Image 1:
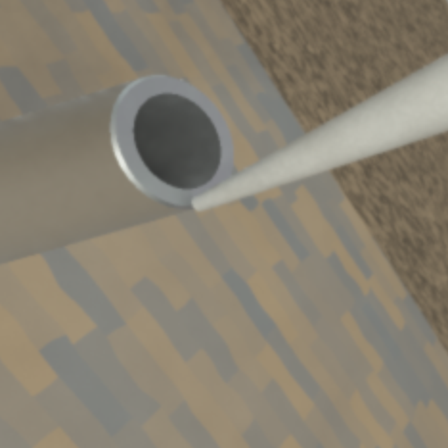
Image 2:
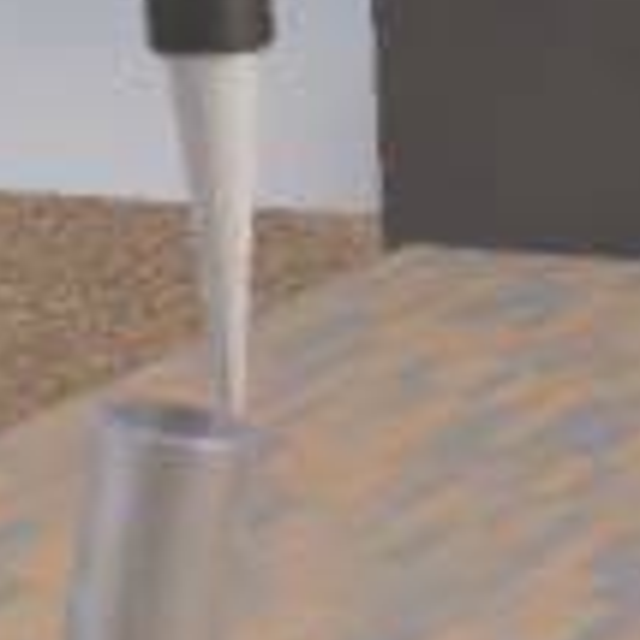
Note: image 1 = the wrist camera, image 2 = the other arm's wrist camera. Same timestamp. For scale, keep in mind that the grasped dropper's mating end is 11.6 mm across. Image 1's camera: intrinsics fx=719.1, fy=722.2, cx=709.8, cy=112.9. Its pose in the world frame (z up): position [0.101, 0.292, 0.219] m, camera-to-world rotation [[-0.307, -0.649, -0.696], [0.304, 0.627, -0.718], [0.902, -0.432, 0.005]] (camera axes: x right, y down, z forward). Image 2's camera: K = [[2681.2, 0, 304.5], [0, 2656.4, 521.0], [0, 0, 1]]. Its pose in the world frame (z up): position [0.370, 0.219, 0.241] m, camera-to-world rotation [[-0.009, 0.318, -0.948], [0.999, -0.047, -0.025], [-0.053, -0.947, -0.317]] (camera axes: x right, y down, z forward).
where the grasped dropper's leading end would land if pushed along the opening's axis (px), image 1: (195, 205)
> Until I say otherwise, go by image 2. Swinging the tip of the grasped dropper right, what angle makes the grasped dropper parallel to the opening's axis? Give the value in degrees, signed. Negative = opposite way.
-12.1
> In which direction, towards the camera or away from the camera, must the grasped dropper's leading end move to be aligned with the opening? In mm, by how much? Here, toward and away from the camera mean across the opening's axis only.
7 mm towards
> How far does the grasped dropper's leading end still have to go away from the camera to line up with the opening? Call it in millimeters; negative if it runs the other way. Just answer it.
-7
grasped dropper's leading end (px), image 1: (197, 204)
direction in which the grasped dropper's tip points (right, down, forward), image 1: [-0.91, 0.41, -0.03]
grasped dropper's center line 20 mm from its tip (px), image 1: (324, 148)
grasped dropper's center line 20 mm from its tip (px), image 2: (224, 259)
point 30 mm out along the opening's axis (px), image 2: (211, 186)
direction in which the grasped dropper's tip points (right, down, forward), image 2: [0.05, 0.96, 0.28]
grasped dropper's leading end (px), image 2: (233, 412)
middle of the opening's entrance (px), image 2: (175, 419)
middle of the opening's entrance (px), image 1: (180, 141)
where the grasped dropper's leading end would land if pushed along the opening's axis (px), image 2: (233, 415)
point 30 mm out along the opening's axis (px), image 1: (363, 86)
